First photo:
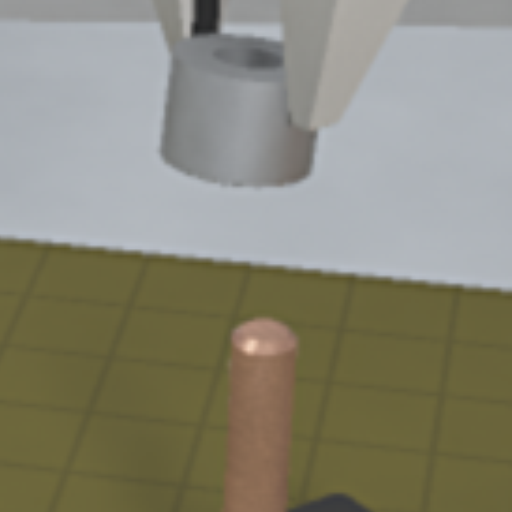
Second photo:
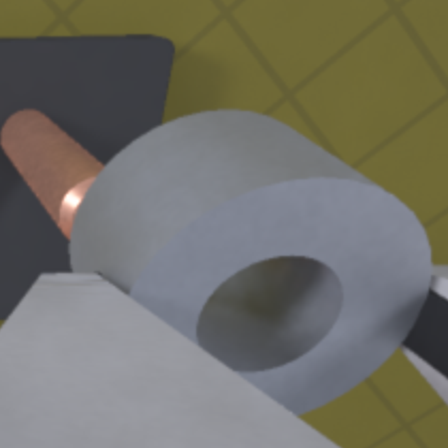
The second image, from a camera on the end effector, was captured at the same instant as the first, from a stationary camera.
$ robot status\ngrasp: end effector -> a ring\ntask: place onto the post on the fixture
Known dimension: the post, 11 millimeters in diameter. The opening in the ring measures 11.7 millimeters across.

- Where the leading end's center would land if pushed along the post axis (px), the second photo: (102, 156)
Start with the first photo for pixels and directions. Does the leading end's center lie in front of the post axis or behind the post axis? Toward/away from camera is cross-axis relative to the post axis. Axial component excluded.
In front
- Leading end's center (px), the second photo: (191, 228)
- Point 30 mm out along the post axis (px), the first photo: (274, 171)
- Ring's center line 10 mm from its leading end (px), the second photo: (231, 274)
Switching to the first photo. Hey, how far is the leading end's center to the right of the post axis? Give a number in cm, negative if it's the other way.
-0.63
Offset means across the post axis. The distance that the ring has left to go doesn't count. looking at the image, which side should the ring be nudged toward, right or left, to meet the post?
right
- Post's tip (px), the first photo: (265, 330)
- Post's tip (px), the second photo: (99, 215)
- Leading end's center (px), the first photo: (235, 161)
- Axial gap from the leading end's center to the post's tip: 3.43 cm
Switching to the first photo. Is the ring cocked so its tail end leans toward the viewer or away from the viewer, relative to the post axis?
Away
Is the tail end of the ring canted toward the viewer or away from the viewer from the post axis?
Away
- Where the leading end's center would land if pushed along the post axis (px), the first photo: (226, 346)
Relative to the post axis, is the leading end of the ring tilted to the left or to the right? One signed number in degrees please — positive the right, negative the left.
-5
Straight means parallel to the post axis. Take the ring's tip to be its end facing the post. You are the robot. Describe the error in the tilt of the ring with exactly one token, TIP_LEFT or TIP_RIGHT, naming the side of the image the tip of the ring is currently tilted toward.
TIP_LEFT
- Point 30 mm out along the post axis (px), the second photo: (168, 291)
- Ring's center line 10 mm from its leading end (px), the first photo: (243, 102)
